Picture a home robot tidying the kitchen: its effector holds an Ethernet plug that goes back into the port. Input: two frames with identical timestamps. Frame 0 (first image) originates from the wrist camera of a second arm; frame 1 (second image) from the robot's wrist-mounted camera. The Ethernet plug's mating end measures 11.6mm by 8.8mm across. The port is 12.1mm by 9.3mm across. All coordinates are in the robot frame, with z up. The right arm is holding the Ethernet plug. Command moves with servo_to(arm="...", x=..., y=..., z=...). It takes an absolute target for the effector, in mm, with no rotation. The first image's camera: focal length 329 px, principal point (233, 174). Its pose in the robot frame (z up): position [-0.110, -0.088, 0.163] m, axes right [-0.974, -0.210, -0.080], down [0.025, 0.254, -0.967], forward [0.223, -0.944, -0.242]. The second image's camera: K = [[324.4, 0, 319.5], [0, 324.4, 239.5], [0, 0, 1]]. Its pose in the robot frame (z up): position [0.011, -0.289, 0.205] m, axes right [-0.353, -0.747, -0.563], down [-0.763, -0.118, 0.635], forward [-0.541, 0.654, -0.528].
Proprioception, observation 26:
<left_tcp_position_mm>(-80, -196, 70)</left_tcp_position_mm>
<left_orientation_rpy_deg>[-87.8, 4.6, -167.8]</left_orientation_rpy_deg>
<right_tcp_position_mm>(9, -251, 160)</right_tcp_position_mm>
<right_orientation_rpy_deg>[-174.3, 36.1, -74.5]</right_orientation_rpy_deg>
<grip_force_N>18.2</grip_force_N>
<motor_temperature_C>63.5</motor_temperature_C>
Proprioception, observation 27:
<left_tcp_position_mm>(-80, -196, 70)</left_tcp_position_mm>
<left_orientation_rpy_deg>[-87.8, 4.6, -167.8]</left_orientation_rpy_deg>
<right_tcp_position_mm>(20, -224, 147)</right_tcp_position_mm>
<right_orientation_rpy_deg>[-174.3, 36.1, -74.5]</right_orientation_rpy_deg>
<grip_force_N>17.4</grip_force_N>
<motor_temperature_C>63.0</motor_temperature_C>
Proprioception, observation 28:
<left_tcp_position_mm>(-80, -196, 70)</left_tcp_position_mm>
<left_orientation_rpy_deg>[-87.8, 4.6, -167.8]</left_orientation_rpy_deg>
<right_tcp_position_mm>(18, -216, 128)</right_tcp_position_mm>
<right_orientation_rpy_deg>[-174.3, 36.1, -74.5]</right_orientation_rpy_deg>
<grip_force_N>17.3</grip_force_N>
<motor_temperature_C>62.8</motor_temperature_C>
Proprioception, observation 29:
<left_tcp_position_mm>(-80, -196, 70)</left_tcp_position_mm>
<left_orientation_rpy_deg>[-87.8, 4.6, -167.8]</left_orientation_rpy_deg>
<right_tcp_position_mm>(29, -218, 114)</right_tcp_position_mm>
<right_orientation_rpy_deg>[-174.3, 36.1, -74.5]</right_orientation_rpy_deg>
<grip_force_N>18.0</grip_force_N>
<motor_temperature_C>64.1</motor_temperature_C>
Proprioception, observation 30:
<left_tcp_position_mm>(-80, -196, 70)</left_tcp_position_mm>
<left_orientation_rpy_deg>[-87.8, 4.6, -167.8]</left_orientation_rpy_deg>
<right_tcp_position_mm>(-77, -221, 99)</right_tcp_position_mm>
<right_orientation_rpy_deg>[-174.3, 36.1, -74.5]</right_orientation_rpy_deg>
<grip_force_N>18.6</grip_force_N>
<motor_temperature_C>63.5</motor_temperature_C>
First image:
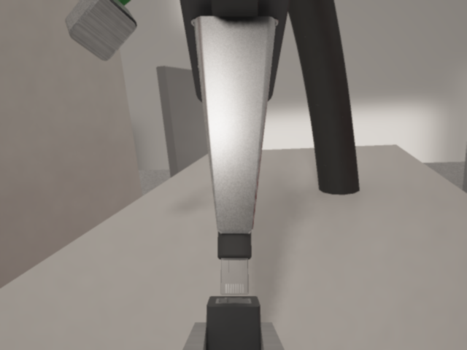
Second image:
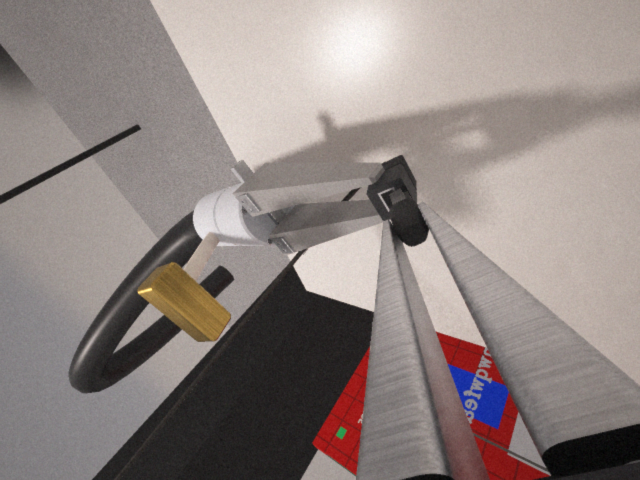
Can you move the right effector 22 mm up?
servo_to(arm="right", x=-77, y=-221, z=121)
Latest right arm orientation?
[-174.3, 36.1, -74.5]
